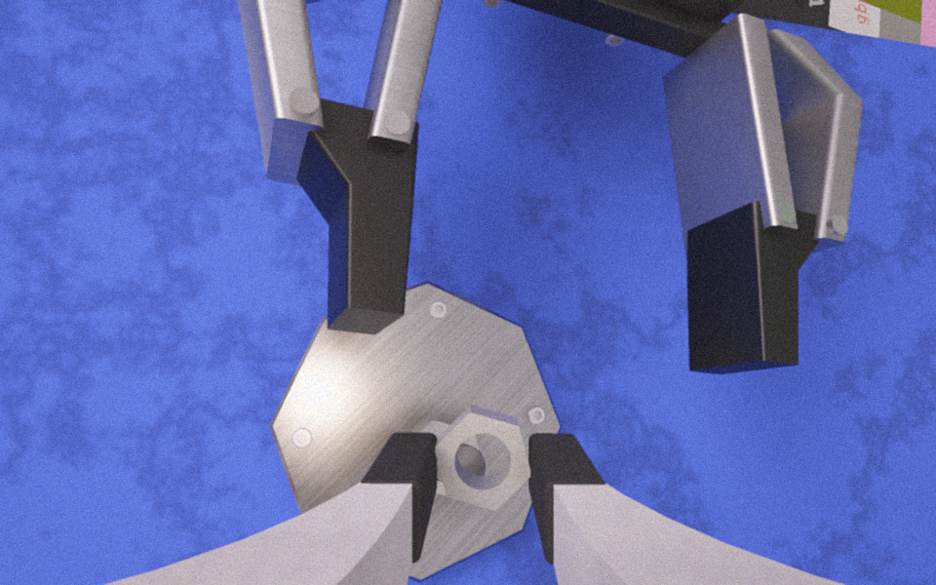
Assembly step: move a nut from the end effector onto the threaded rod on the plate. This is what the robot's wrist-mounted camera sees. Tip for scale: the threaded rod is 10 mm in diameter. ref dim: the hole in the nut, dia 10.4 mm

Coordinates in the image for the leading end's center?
(482, 450)

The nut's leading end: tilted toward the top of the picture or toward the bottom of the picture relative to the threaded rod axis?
up

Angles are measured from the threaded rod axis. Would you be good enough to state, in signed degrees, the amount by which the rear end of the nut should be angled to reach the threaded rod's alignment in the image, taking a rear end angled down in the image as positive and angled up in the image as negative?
-9°

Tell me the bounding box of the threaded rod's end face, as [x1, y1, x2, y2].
[442, 444, 485, 491]

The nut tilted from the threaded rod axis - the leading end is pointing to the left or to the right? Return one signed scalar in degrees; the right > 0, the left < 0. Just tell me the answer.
15

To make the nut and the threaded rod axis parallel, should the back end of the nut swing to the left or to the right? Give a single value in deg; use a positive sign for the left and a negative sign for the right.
-15

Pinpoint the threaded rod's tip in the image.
(464, 468)

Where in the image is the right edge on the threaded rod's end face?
(486, 467)

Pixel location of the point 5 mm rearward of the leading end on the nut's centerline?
(482, 456)

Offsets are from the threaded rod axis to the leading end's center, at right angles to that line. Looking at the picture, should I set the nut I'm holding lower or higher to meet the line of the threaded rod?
lower

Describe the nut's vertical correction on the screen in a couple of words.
Move it down

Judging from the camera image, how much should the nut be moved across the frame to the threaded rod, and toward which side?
1.3 mm toward the left

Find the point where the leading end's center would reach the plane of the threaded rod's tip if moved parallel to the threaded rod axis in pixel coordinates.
(470, 445)

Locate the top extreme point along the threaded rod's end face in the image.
(464, 444)
